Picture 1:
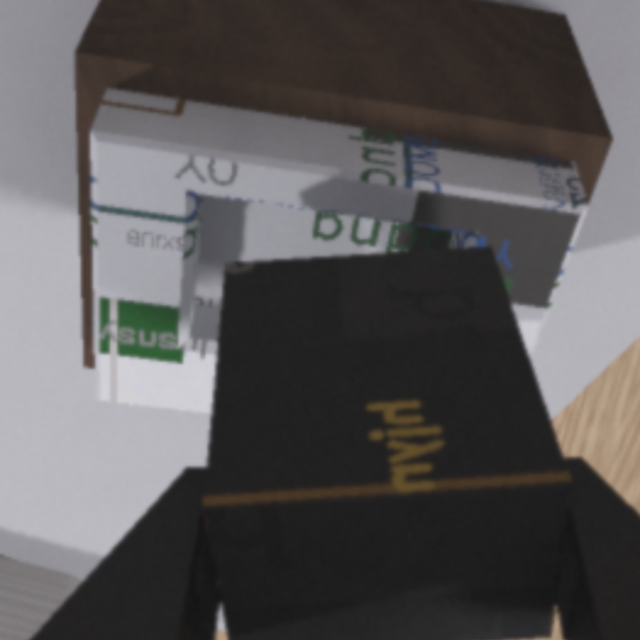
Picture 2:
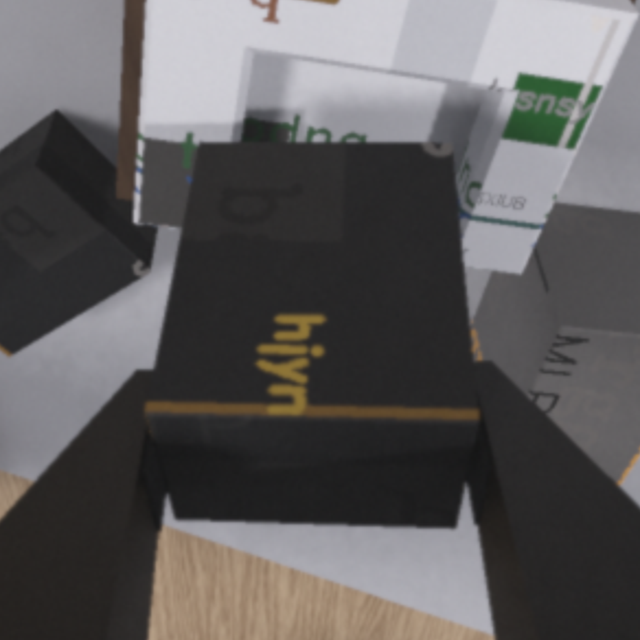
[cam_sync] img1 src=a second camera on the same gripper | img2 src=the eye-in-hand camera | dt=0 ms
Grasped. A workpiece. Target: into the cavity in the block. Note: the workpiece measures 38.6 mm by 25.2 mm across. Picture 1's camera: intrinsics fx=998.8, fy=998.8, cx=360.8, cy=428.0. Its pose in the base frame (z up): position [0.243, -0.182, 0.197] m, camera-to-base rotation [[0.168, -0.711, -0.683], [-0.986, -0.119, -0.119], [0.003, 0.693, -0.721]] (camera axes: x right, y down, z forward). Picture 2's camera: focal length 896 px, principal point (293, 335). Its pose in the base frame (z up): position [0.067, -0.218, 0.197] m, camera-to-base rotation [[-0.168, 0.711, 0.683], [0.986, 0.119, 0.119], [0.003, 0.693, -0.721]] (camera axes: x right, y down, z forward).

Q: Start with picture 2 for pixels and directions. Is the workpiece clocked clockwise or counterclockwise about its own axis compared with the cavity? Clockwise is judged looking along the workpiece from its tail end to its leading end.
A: Counterclockwise
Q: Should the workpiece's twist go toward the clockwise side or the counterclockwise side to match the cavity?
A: clockwise
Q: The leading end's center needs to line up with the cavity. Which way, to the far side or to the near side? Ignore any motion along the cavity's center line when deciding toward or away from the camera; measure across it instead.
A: Near side
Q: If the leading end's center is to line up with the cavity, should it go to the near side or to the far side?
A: Near side
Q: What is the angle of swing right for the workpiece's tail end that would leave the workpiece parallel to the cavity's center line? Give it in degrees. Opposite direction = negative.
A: 4
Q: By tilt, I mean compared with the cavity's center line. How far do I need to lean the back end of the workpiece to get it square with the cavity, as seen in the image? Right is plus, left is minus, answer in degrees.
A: 4°
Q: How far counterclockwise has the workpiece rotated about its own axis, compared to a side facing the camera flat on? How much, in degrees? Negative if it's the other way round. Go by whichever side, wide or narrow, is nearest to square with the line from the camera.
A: 3
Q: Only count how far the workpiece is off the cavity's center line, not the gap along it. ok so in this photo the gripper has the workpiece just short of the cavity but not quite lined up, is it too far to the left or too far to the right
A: too far to the left
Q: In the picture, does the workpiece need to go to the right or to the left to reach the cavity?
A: It needs to go to the right.
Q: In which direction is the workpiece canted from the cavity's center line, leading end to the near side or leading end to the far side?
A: Near side
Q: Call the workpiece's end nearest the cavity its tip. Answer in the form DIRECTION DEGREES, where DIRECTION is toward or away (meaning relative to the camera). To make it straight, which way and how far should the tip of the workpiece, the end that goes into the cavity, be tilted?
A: away 5
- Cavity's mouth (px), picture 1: (320, 293)
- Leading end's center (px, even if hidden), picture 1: (361, 326)
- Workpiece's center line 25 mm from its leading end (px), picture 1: (373, 428)
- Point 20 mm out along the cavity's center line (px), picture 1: (317, 374)
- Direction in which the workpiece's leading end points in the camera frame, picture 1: [-0.06, -0.62, 0.78]
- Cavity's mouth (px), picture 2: (362, 152)
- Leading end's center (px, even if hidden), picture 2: (325, 203)
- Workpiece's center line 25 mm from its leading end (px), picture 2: (319, 316)
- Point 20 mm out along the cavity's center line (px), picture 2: (370, 222)
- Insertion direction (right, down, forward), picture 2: [0.00, -0.69, 0.72]
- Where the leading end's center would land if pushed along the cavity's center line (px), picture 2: (323, 164)
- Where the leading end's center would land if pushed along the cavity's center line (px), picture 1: (361, 281)
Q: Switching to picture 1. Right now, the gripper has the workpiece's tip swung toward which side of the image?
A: Left
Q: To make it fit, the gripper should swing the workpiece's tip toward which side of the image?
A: Right
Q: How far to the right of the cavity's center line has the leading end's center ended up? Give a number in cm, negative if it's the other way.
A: 0.65
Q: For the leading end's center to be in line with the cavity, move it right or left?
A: Left
